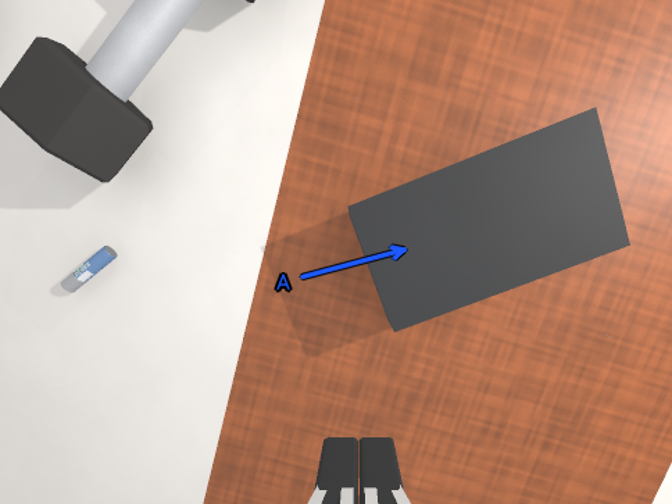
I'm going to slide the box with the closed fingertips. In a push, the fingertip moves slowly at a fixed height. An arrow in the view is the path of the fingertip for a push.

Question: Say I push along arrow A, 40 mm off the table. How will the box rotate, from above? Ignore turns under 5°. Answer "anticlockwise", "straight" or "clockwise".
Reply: straight
